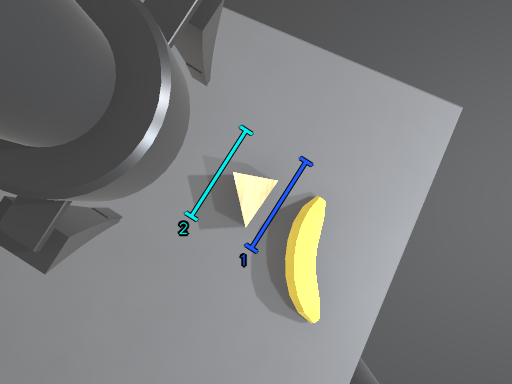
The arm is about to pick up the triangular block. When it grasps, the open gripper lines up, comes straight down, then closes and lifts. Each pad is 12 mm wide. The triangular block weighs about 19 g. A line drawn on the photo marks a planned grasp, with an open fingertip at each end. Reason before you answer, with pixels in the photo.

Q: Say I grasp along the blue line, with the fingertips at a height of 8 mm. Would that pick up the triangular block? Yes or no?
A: Open fingertips: (251, 248) and (306, 161)
Way in: clear.
Between the pads: nothing. They close 8 mm to the side of it.
Answer: No
